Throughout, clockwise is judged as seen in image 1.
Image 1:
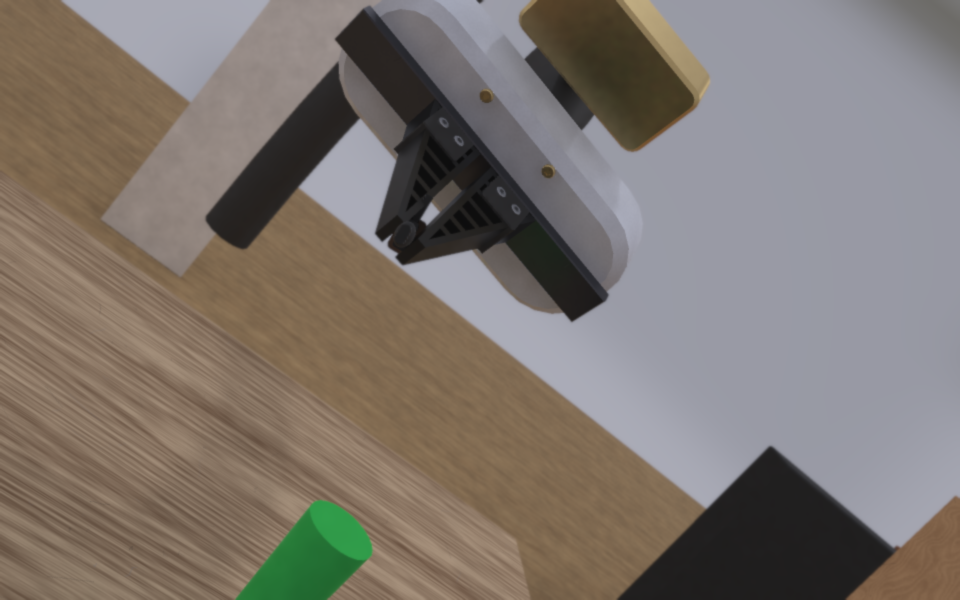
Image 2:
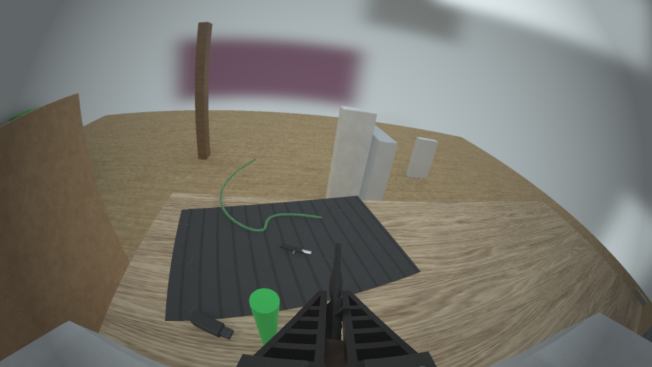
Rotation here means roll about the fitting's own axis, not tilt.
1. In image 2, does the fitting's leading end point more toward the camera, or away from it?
away
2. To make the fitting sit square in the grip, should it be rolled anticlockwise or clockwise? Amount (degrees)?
18° clockwise
